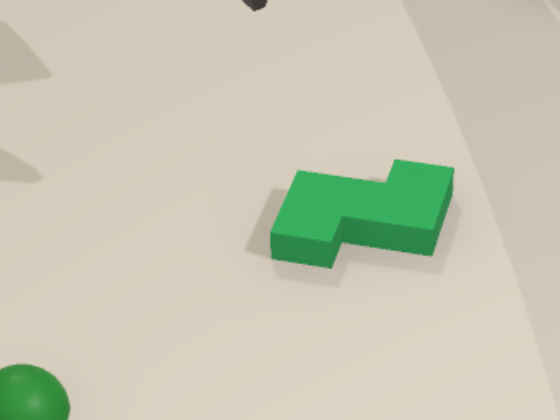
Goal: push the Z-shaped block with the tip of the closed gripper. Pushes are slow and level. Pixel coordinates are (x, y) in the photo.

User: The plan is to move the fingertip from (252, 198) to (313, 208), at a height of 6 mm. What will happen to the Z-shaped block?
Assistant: It slides along with almost no turn.
